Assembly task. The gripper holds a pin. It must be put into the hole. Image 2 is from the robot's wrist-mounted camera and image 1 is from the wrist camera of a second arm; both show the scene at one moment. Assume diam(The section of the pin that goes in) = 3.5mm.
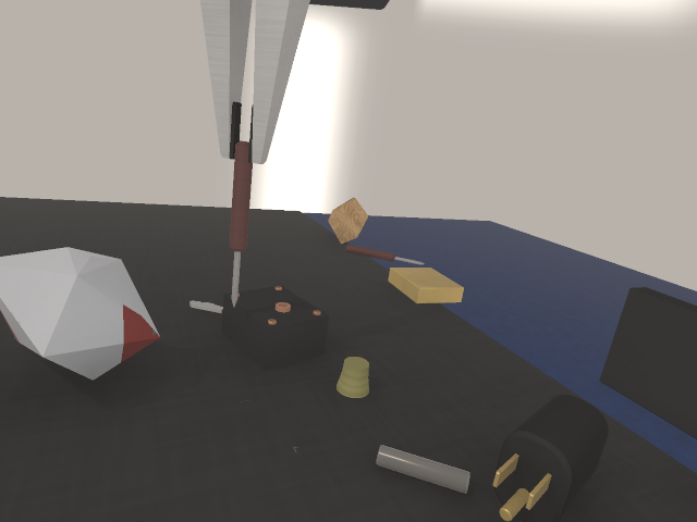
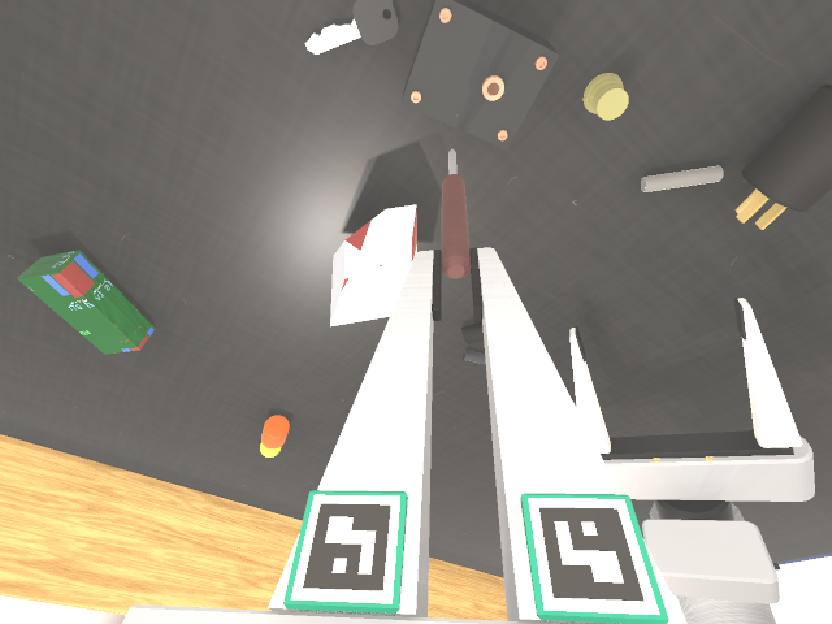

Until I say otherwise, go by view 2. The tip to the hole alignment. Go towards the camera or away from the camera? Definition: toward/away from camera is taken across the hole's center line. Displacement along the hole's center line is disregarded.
Towards
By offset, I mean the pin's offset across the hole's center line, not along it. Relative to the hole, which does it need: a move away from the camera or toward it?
toward
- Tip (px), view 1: x=234, y=307
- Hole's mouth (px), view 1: x=283, y=305
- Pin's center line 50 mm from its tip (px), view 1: x=239, y=223
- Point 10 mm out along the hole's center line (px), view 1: x=284, y=290
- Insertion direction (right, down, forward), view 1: [-0.13, 0.95, 0.28]
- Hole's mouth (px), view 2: x=493, y=89
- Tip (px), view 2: x=452, y=149
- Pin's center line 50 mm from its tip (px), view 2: x=453, y=201
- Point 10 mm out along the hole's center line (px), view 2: x=495, y=96
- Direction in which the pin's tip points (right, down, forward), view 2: [0.05, -0.70, 0.72]
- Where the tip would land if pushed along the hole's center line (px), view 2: x=452, y=147
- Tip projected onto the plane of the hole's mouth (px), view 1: x=233, y=309
